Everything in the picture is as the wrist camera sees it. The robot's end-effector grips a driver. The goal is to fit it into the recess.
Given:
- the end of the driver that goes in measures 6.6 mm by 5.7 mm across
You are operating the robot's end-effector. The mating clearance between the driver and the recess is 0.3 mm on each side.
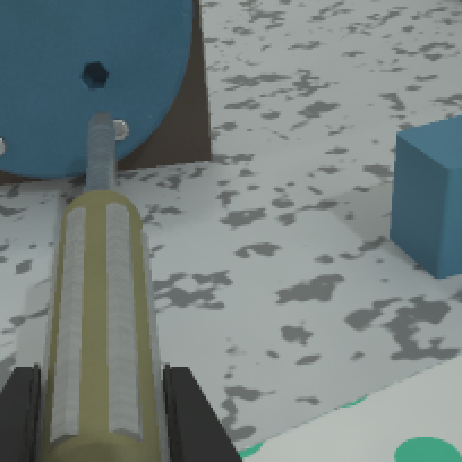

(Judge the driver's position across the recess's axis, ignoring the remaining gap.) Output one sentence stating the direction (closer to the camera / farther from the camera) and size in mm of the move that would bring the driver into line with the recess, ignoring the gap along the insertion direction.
Move it 4 mm closer to the camera.
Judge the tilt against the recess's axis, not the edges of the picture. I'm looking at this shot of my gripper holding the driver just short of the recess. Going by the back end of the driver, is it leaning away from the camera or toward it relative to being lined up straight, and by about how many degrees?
Toward the camera, 5°
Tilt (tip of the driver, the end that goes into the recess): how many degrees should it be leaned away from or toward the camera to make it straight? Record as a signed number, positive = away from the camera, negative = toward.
-5°
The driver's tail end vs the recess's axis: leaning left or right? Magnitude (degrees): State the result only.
5 degrees right
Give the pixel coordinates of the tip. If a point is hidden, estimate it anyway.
(101, 122)
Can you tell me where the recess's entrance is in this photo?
(94, 77)
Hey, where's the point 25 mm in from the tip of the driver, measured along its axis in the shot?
(101, 159)
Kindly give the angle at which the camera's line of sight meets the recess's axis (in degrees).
20
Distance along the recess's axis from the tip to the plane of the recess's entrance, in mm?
16 mm
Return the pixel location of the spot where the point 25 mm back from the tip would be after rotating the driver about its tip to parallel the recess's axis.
(89, 165)
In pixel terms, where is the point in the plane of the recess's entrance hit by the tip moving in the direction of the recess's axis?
(107, 99)
